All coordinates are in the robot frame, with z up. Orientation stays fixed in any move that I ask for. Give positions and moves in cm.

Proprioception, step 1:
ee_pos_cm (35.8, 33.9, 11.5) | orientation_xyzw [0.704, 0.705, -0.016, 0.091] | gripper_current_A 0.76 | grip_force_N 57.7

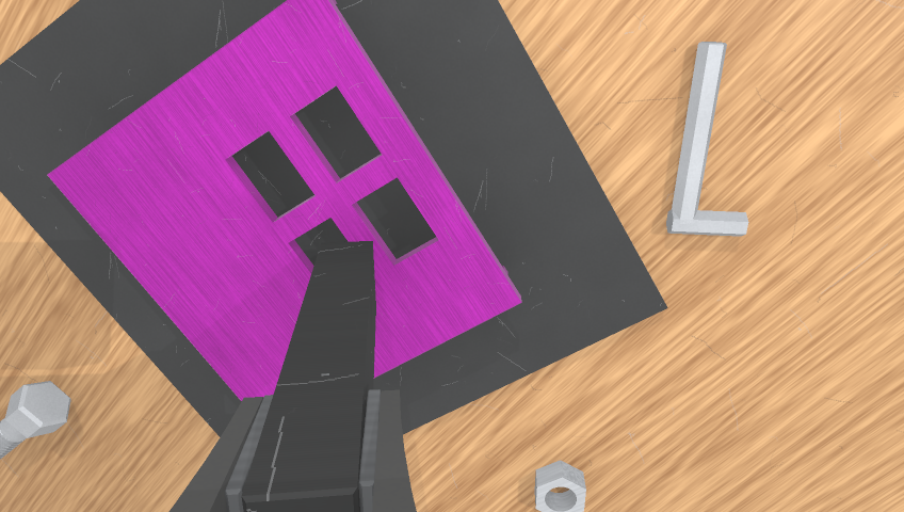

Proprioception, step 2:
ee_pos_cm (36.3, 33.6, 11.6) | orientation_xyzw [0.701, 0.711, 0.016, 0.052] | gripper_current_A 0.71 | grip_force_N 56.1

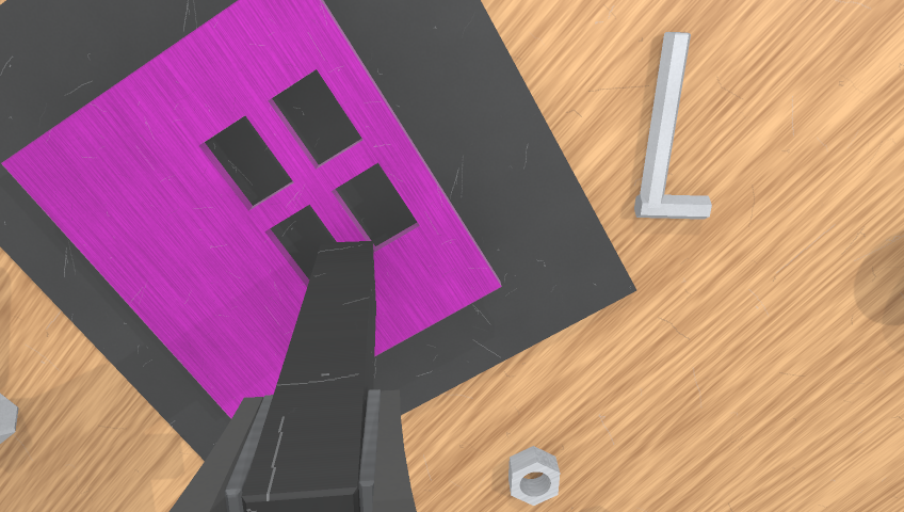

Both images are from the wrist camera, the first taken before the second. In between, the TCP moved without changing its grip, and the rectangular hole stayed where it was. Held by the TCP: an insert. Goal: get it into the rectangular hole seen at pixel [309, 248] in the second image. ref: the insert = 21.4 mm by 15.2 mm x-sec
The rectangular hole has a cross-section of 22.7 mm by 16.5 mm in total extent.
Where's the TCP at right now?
(36.3, 33.6, 11.6)

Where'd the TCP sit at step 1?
(35.8, 33.9, 11.5)

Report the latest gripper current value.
0.71 A
